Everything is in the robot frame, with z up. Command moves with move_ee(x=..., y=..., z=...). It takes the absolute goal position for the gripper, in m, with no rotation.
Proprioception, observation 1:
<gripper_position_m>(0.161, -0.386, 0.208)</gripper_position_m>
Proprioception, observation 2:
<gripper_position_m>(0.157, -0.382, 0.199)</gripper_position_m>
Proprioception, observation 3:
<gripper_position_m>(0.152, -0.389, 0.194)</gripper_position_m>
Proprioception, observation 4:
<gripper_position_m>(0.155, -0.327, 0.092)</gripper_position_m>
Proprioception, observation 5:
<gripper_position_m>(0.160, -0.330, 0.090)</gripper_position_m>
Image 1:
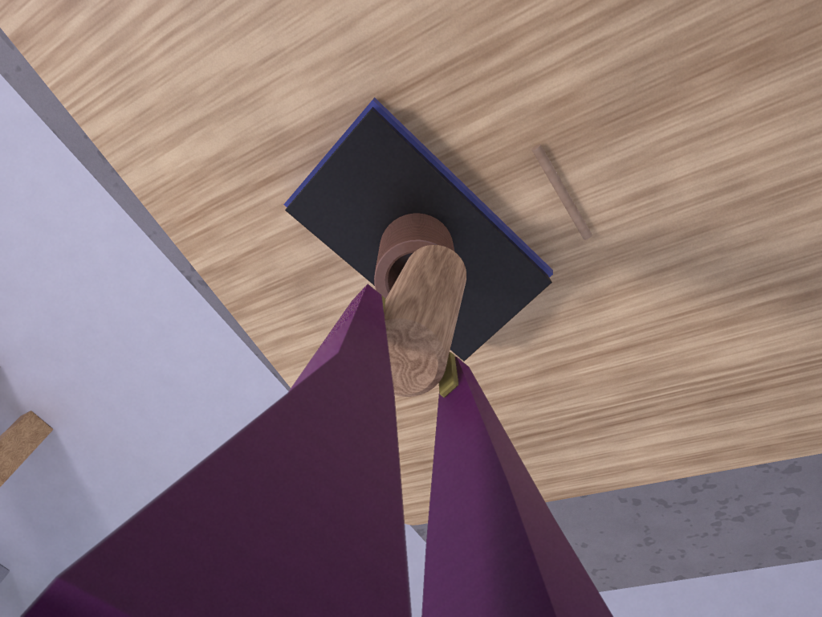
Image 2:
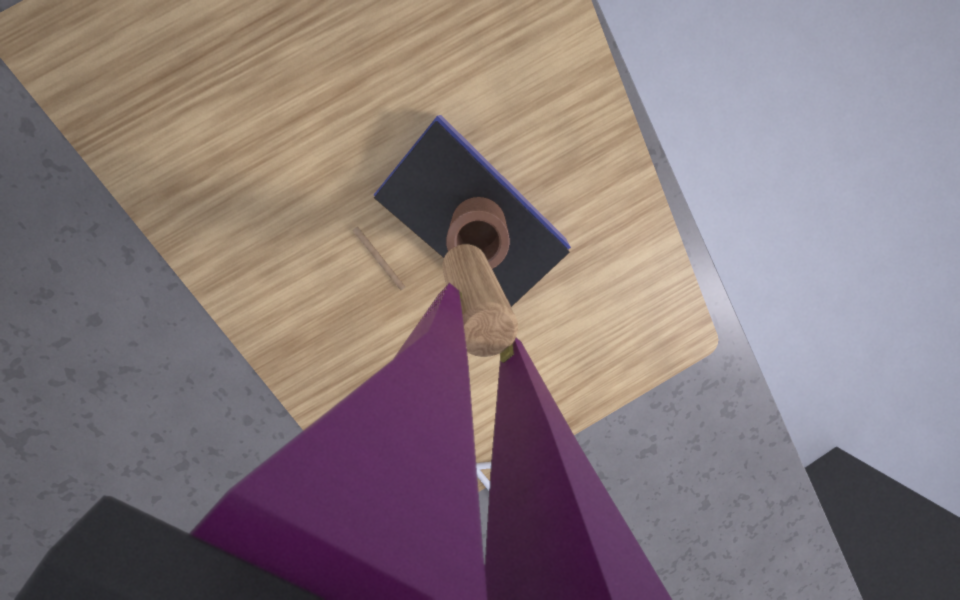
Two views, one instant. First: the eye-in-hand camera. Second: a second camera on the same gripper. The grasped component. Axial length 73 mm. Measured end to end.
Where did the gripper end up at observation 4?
(0.155, -0.327, 0.092)
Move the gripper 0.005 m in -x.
move_ee(x=0.155, y=-0.330, z=0.090)
